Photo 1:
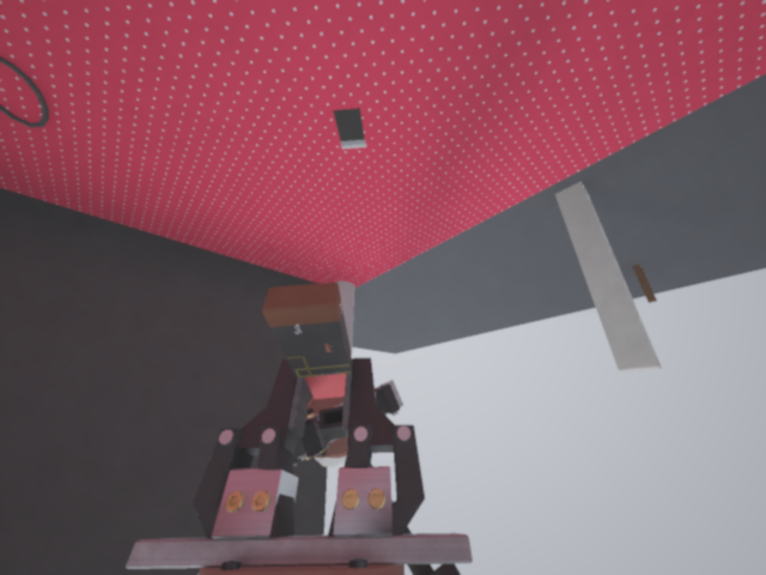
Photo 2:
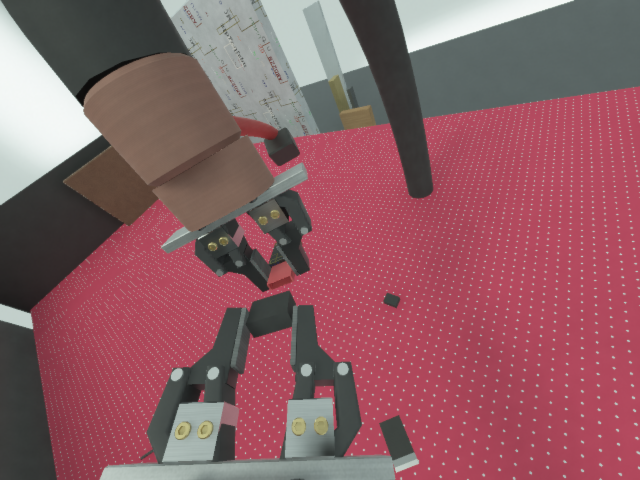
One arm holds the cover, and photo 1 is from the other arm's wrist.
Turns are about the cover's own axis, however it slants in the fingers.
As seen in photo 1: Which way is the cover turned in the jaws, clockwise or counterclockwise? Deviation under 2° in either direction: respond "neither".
clockwise

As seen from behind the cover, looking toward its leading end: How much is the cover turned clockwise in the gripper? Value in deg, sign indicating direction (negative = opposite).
-17
